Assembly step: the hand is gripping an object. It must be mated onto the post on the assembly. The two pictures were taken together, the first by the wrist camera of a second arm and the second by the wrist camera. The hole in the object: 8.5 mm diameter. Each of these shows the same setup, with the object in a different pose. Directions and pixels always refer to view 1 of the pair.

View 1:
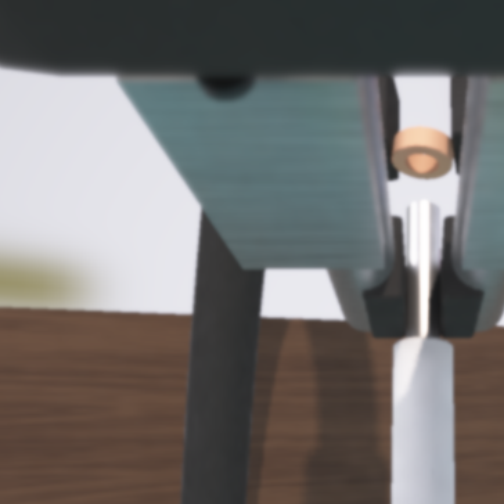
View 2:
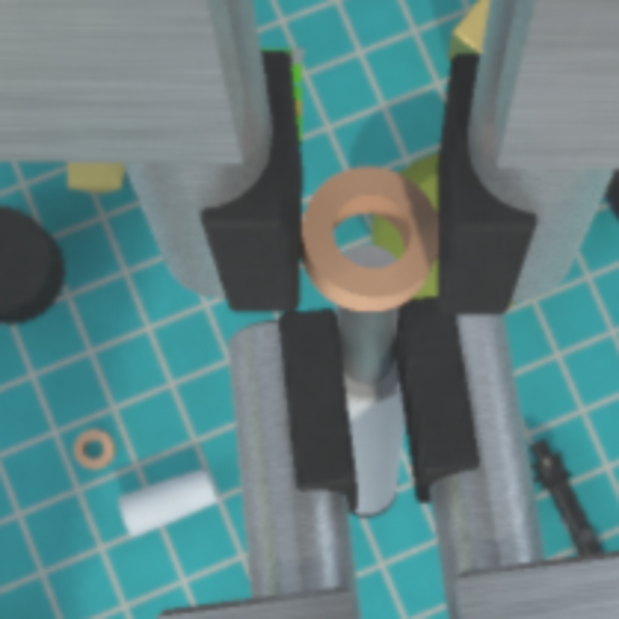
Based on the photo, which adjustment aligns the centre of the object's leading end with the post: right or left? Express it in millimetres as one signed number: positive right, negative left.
0.3

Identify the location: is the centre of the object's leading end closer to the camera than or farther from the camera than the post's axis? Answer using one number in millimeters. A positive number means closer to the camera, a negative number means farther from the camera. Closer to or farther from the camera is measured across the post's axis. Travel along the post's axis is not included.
1.3

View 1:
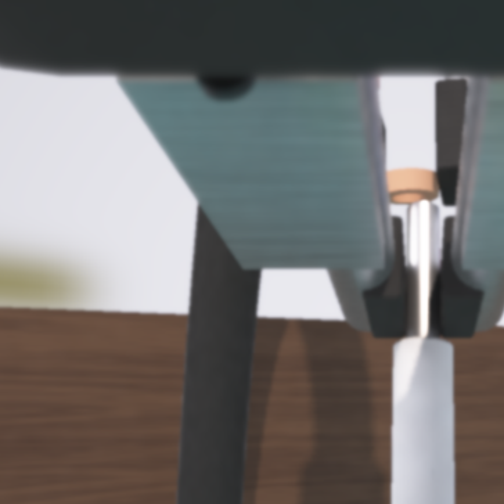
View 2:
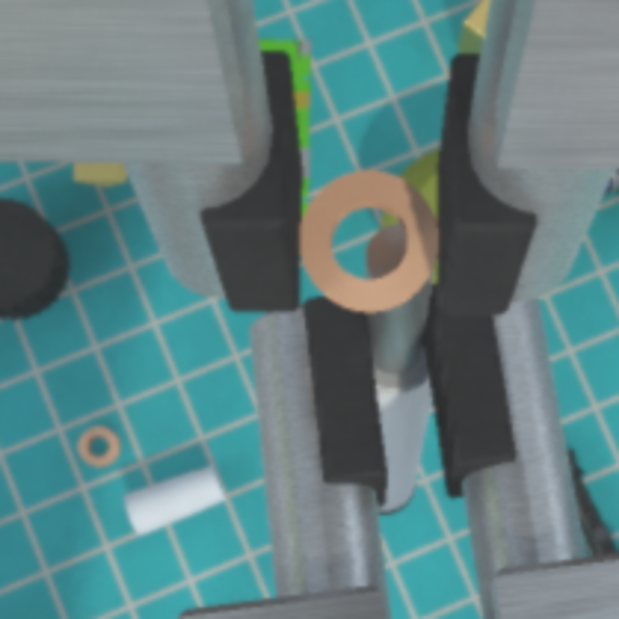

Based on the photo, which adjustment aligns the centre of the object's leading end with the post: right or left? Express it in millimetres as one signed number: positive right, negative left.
3.5

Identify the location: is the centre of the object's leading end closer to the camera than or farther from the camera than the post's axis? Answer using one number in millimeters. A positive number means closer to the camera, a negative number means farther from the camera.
-0.5

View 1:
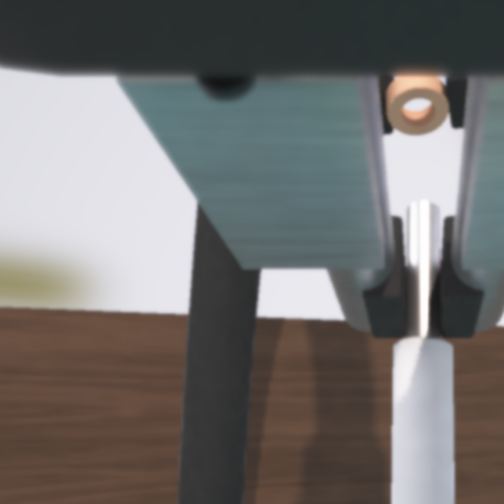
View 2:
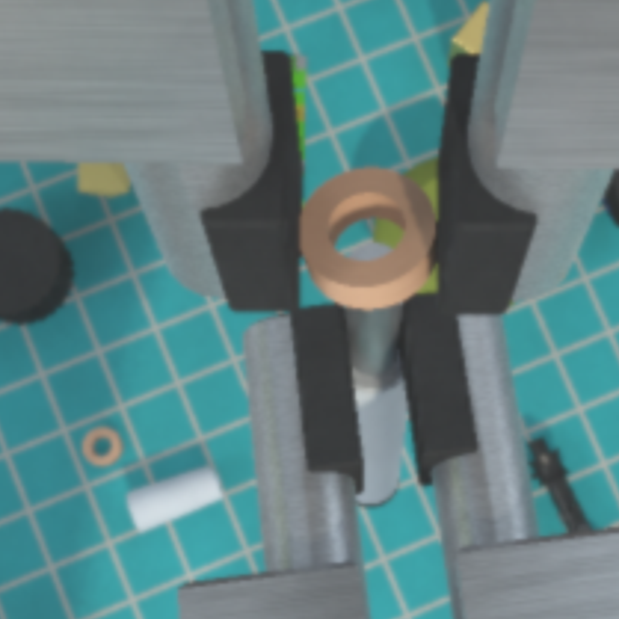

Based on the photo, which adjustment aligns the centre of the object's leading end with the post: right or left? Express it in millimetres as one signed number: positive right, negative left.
1.2

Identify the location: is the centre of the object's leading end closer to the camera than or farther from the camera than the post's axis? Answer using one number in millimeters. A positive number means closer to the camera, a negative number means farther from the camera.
6.2
